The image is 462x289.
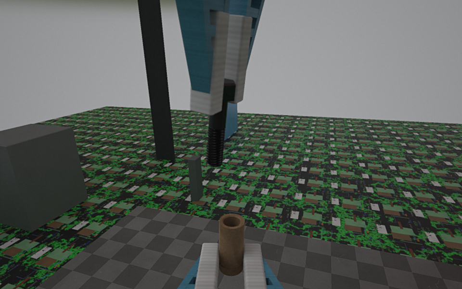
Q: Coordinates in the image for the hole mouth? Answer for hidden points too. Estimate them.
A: (231, 220)
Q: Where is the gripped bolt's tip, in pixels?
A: (214, 163)
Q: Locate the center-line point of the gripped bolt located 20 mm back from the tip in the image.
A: (217, 124)
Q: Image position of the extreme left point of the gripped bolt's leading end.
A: (206, 162)
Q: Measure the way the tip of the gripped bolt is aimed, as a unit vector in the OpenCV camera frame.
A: [-0.10, 0.91, 0.41]
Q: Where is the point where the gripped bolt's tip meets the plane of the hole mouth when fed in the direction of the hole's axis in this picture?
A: (214, 215)
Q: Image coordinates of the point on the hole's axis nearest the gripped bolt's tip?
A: (232, 167)
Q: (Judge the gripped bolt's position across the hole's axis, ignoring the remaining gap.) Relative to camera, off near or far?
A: Far
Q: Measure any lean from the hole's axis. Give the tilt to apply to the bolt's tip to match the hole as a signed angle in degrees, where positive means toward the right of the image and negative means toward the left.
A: +4.5°
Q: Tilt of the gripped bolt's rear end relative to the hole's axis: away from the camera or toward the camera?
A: Toward
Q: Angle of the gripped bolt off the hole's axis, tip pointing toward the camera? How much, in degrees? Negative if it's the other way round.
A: -6.0
